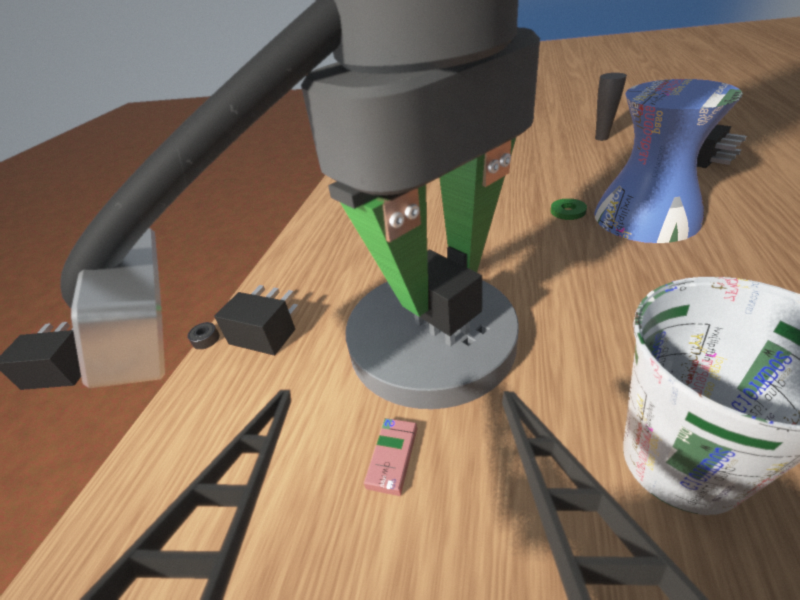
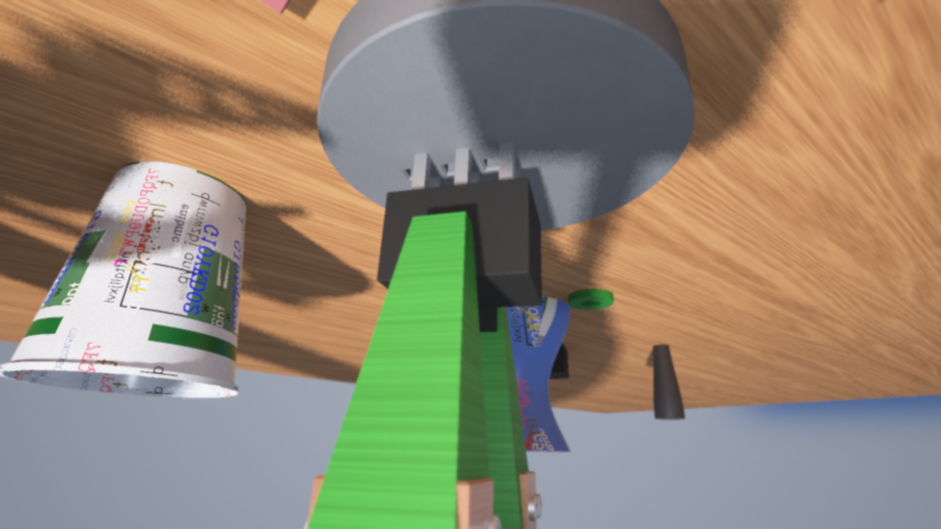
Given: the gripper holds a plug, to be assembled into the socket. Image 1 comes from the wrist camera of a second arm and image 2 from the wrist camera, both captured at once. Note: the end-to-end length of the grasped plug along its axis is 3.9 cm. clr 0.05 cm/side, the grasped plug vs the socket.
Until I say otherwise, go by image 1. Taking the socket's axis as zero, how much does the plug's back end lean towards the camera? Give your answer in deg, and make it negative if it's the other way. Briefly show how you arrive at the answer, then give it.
If it were straight, the plug would be seen about 46° from end-on
It's seen about 45° from end-on
Its back end leans 46 - 45 = 1° closer to the camera, so its leading end points farther from the camera
So: +1

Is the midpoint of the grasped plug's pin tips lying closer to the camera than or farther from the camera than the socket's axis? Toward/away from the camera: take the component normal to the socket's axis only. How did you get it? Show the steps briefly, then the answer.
Image 1: leading end at [442, 327], socket at [459, 325]
Image 2: leading end at [469, 164], socket at [458, 180]
Let g be the gap along the axis, d the offset away from image 1's camera, and s the offset to the right in image 1
s ≈ -9.7 mm
In image 1 it looks -1.1 mm out along the axis: 0.73 g + 0.69 d + 0.02 s = -1.1
In image 2 it looks 3.0 mm across the axis (right is positive): 0.88 d - 0.47 s = 3.0
Solving: g = 0.4 mm, d = -1.8 mm
So: Closer

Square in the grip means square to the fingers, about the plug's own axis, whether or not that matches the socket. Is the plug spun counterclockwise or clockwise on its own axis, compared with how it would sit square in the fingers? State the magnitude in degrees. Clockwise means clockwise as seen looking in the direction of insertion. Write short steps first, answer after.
Across its leading end, its midline runs from [432, 334] to [451, 320]
Square in the fingers, that would run from [432, 334] to [451, 320]
So it's rolled about 0°
So: 0°

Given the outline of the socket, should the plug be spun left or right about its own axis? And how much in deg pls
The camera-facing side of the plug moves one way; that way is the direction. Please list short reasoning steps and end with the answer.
Across its leading end, its midline runs from [432, 334] to [451, 320]
Matched to the socket, that would run from [432, 334] to [451, 320]
So it's rolled about 0°
So: 0°
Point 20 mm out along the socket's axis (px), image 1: [458, 298]
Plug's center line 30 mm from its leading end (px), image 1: [439, 286]
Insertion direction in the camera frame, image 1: [0.13, 0.76, 0.63]
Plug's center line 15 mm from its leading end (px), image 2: [467, 210]
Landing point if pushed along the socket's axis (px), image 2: [469, 163]
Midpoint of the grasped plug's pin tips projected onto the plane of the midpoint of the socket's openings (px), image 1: [442, 327]
